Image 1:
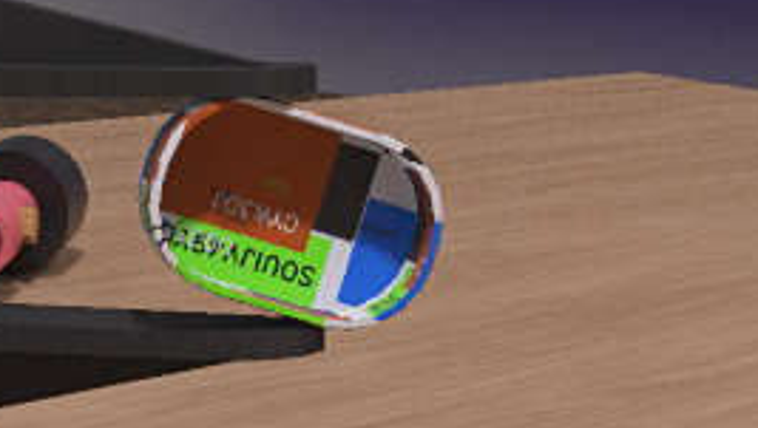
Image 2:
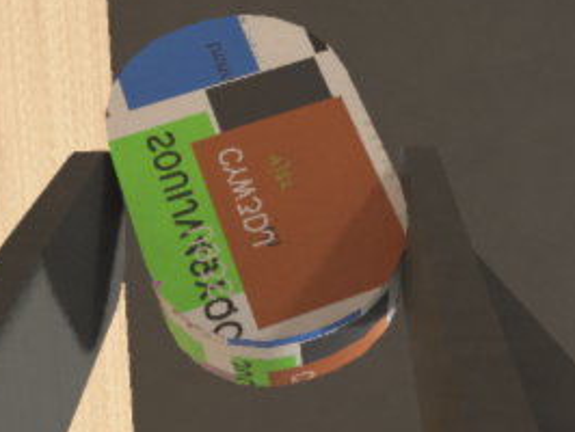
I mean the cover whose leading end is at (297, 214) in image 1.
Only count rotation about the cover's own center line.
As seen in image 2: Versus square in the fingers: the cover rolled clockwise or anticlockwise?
Anticlockwise
